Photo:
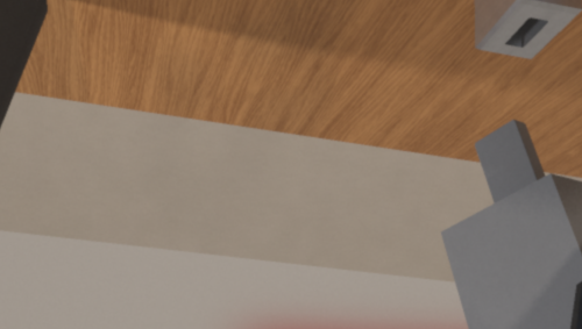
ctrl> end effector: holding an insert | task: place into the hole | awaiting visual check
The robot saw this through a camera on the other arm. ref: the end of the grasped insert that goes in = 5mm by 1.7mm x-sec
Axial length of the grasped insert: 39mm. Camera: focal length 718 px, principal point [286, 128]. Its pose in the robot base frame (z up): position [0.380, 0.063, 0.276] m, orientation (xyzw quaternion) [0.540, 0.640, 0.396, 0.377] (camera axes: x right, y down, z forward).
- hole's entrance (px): [526, 33]
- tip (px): [499, 132]
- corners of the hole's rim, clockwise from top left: [529, 17], [549, 21], [523, 47], [504, 44]
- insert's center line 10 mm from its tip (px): [533, 229]
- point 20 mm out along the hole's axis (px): [535, 222]
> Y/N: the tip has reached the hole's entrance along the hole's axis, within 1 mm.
no
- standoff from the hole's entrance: 11 mm
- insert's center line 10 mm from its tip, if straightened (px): [501, 233]
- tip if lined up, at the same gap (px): [531, 132]
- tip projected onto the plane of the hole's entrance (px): [496, 34]
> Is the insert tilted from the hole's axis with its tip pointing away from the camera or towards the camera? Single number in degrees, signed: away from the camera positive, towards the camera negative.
1
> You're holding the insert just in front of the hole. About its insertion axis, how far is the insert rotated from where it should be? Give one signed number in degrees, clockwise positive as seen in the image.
+27°
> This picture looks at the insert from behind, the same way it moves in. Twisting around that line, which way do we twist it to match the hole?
Counterclockwise.
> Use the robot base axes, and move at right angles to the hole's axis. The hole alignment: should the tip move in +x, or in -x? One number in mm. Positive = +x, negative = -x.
-1
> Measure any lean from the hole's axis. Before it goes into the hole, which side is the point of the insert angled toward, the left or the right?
It's angled toward the left.
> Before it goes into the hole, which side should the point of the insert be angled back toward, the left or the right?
It should be angled back toward the right.
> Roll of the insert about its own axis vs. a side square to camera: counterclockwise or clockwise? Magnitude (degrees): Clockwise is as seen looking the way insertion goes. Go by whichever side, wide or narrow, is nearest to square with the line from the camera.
30 deg counterclockwise
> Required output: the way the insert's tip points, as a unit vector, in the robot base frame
[0.13, -0.20, -0.97]
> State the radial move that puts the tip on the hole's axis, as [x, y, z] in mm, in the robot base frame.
[-1.1, 2.7, 0.1]
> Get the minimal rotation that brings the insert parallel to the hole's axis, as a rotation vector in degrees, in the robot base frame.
[14, 8, 0]
